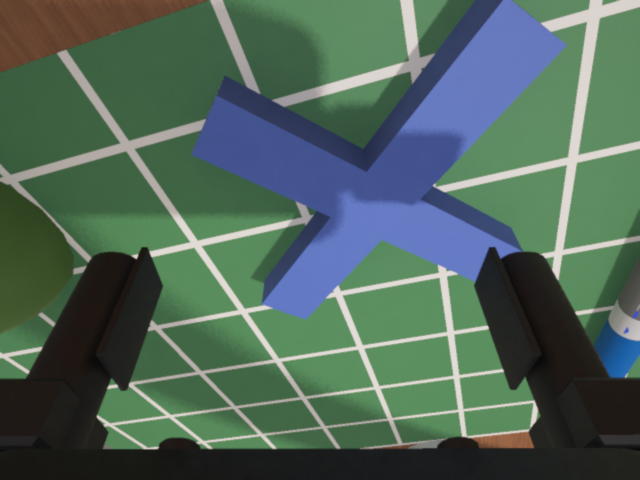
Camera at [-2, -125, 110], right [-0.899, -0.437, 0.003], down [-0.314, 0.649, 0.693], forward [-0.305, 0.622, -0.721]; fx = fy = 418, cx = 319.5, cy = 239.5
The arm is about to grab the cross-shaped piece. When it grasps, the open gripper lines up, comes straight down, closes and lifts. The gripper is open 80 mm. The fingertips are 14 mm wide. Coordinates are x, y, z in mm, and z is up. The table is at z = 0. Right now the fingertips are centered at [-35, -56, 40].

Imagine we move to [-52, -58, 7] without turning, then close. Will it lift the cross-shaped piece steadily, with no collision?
Yes

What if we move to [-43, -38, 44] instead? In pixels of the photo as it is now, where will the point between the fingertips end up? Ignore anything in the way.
[315, 327]
